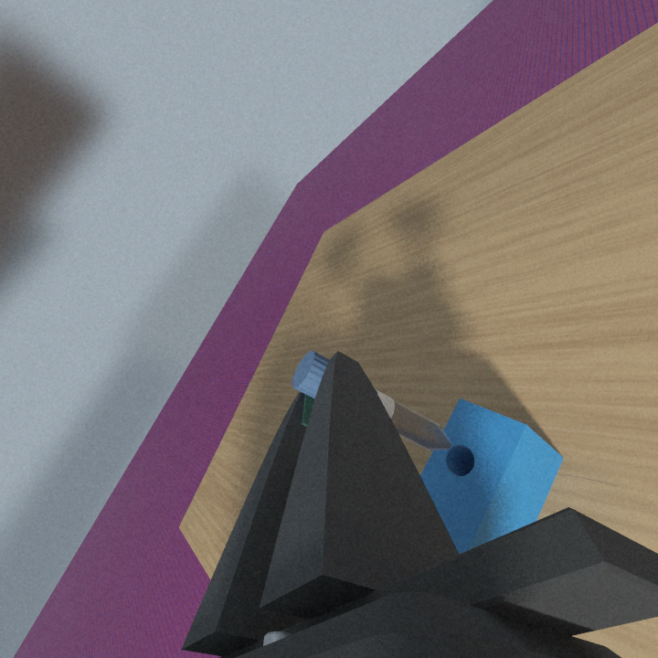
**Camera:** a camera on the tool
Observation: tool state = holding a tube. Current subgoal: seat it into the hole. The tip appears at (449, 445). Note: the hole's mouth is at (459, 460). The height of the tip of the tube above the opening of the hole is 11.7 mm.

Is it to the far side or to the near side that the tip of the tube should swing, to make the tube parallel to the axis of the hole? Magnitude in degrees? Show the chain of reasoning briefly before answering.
Tip at (449, 445)
50 mm back along its center line: (376, 407)
If it were straight, that would be at (390, 407)
The difference has a component of 14.0 px to the far side
At about 1.58 px/mm, that's 14.0 / 1.58 = 8.9 mm
Its rear end leans asin(8.9 / 50) = 10° that way, so its tip points to the near side
Final answer: Far side, 10 degrees

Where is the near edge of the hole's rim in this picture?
(471, 468)

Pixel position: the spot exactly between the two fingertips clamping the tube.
(326, 377)

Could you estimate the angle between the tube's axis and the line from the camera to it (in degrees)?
44 degrees

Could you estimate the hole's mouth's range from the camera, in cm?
19.4 cm

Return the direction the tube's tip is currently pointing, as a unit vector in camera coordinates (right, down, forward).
[0.82, 0.49, 0.31]

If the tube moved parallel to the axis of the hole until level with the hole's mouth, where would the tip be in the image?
(461, 453)
